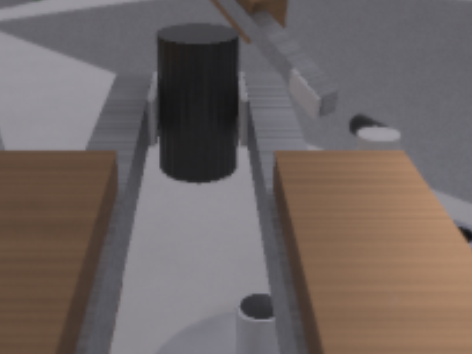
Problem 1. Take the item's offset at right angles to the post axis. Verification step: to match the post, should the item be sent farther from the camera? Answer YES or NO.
NO

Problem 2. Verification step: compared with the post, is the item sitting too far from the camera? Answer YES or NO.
YES

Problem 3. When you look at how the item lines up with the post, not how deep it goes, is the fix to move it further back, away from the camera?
No

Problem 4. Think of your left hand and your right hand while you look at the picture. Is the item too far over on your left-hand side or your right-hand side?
It's too far over on the left-hand side.

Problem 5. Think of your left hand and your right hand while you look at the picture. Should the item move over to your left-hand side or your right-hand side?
It should move over to the right-hand side.

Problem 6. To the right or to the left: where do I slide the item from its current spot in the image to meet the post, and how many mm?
To the right, 13.0 mm

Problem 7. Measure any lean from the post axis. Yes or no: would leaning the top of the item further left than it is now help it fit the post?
yes

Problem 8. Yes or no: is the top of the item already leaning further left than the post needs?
no

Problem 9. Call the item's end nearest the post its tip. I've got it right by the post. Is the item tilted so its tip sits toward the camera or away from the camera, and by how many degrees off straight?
Tip away from the camera, 3°

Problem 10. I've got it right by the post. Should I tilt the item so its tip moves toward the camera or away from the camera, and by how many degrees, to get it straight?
Tip toward the camera, 3°
